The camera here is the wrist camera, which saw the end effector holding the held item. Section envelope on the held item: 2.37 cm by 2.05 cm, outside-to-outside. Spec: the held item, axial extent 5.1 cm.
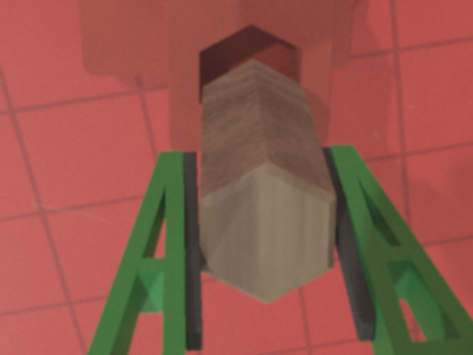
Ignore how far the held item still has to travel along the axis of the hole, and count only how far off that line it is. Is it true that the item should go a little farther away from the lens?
No

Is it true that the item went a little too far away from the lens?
Yes

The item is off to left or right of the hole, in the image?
Left

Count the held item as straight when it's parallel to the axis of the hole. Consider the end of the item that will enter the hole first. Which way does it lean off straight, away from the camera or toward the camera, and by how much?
Away from the camera, 12°

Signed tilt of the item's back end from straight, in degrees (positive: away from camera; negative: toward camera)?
-12°

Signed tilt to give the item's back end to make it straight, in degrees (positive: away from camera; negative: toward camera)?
+12°
